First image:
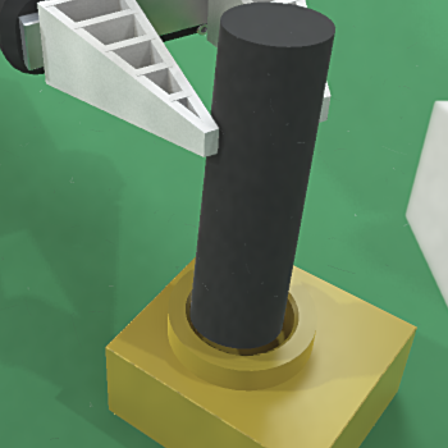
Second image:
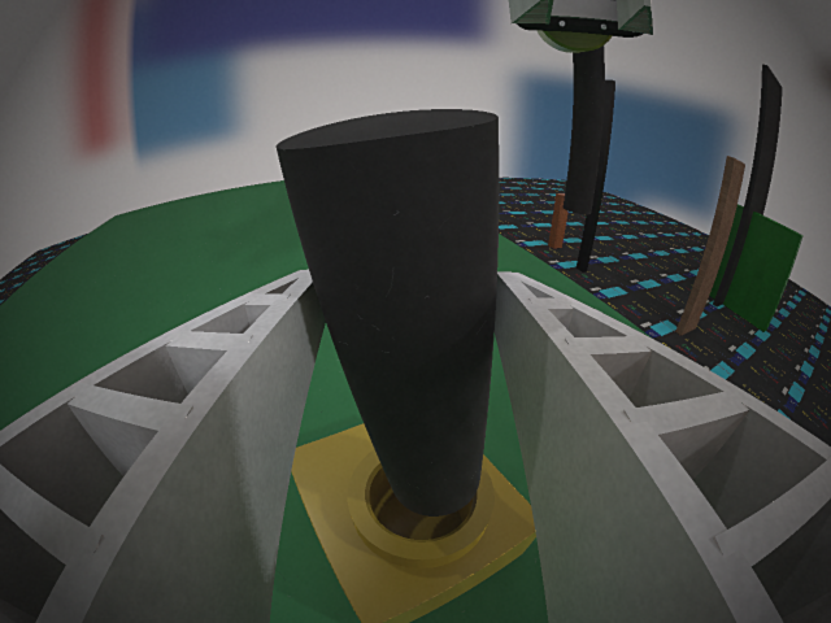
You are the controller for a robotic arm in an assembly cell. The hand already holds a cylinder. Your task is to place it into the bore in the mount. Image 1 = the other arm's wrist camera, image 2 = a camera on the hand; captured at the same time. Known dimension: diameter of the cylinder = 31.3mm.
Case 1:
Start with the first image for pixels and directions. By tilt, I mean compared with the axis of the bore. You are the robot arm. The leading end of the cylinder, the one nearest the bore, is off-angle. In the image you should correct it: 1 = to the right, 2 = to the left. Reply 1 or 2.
1
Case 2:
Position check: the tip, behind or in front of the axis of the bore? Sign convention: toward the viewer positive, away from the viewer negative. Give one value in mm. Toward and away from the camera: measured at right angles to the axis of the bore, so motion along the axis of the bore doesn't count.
7
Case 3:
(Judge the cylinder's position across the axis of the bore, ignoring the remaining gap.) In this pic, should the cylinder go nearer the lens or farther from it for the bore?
Farther
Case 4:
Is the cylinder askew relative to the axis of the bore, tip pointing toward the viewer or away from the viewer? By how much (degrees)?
toward, 9°
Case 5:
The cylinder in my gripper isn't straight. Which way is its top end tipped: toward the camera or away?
Away from the camera.
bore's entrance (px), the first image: [241, 310]
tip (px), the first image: [236, 317]
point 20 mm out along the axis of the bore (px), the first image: [245, 271]
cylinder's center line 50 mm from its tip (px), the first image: [253, 195]
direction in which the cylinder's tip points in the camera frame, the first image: [0.00, 0.83, 0.55]
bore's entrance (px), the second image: [421, 491]
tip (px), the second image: [435, 474]
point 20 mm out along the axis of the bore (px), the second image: [422, 461]
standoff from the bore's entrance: 4 mm
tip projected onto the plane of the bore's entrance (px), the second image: [434, 480]
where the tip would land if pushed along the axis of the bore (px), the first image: [235, 324]
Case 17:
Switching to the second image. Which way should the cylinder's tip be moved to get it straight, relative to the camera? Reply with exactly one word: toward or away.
toward
